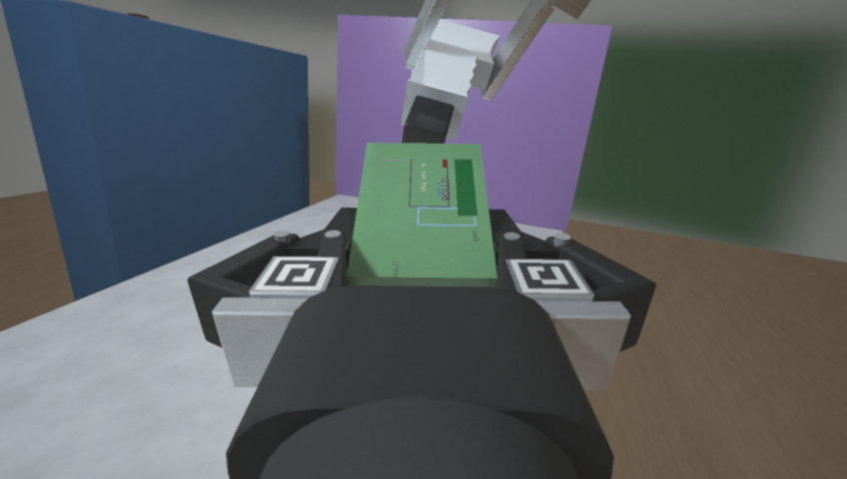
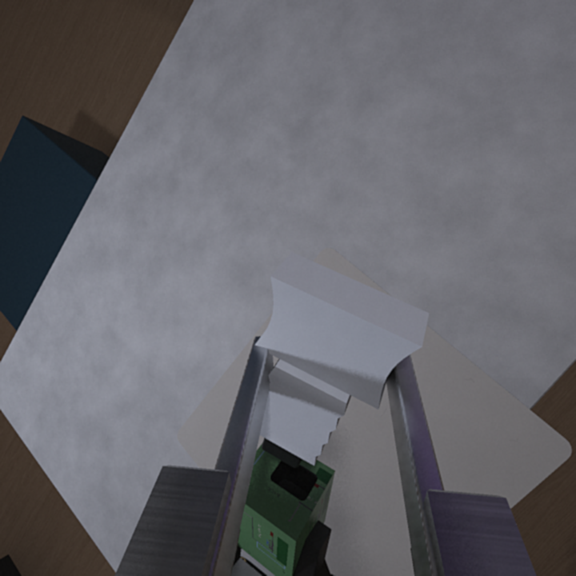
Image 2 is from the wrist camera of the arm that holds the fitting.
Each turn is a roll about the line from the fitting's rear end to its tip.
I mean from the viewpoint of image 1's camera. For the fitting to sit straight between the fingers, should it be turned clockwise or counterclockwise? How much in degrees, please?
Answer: clockwise, 18°

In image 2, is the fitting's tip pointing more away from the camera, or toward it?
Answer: away
